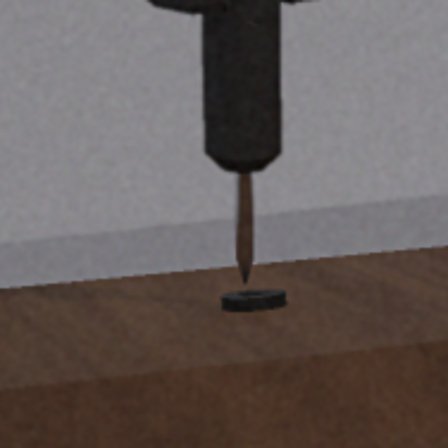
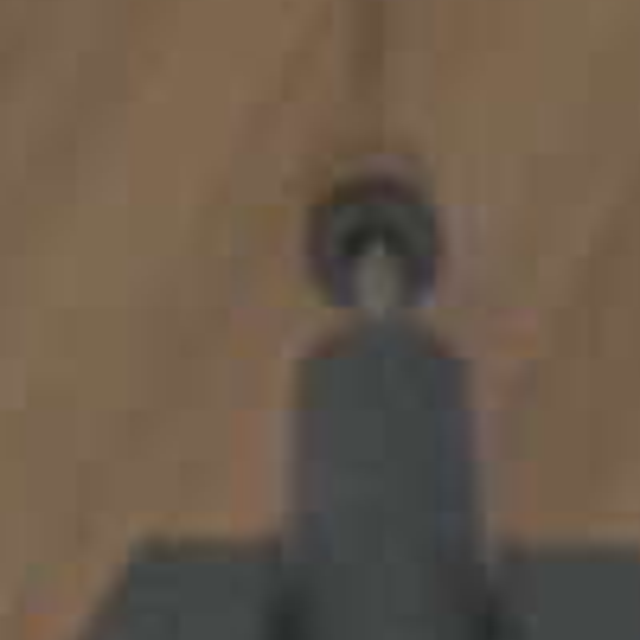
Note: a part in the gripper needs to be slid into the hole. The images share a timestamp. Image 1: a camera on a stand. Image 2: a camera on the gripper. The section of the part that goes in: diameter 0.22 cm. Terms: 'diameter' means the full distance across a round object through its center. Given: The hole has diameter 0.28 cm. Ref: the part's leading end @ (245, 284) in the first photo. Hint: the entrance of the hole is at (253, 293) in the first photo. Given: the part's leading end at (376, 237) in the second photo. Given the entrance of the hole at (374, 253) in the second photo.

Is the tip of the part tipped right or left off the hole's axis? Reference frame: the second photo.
Right

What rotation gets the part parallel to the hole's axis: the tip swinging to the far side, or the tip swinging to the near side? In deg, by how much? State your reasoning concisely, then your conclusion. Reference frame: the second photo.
If it were straight, the part would be seen about 20° from end-on
It's seen about 29° from end-on
Its tail end leans 29 - 20 = 9° to the far side, so its tip points to the near side
=> 9° to the far side

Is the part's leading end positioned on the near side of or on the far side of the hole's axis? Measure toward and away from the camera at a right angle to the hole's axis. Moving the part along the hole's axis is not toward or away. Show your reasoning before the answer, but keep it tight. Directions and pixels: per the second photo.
The second photo: tip at (376, 237), hole at (374, 253)
The first photo: tip at (245, 284), hole at (253, 293)
Let g be the gap along the axis, d the offset away from the second photo's camera, and s the offset to the right in the second photo
s ≈ 0.2 mm
In the second photo it looks -0.9 mm out along the axis: 0.35 g + 0.94 d = -0.9
In the first photo it looks 1.2 mm out along the axis: 0.99 g - 0.09 d + 0.1 s = 1.2
Solving: g = 1.1 mm, d = -1.4 mm
=> Near side
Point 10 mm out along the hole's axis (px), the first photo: (246, 210)
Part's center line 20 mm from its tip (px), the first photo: (242, 119)
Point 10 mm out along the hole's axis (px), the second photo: (385, 322)
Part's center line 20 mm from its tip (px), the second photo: (381, 442)
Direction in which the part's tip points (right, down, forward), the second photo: [0.02, -0.41, 0.91]
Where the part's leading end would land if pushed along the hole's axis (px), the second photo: (374, 230)
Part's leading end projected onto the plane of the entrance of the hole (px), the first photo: (246, 293)
